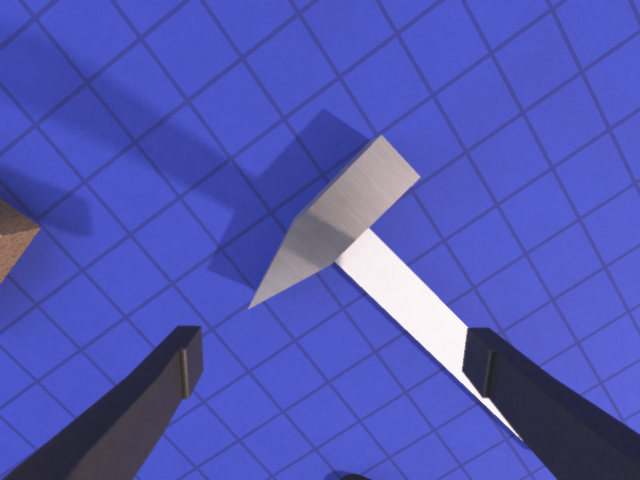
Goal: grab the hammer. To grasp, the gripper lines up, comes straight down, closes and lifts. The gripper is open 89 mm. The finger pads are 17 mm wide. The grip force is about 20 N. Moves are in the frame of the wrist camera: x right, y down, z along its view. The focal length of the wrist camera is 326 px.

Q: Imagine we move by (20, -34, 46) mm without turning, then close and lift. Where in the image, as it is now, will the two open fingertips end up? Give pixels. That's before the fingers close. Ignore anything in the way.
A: (280, 244) and (463, 247)

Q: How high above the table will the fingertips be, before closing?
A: 15 mm

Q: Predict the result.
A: A finger hits the hammer on the way in.

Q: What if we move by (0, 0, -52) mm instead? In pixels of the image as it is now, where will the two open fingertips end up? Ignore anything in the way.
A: (95, 447) and (588, 443)

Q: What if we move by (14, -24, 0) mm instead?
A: (243, 278) and (504, 281)

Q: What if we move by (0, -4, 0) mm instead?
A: (203, 336) and (463, 337)

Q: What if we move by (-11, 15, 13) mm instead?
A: (186, 377) and (420, 377)
